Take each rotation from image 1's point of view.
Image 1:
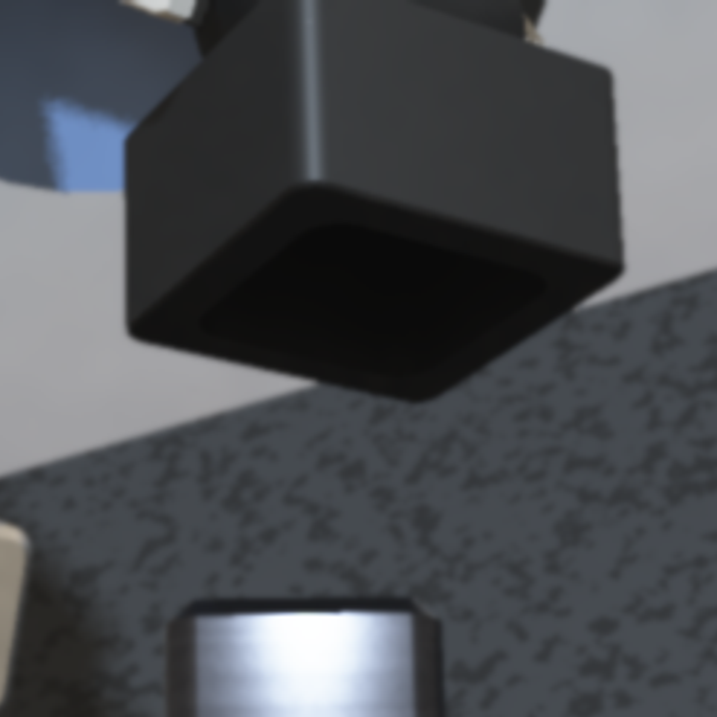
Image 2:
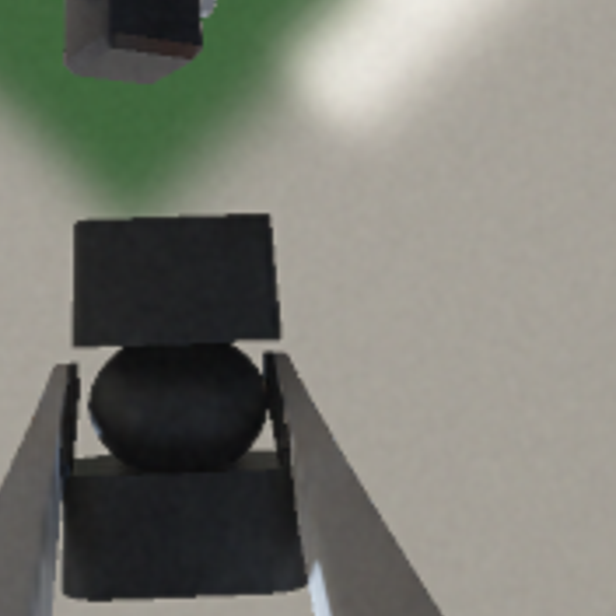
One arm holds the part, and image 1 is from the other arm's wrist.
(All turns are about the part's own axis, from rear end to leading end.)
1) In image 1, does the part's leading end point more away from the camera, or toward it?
toward
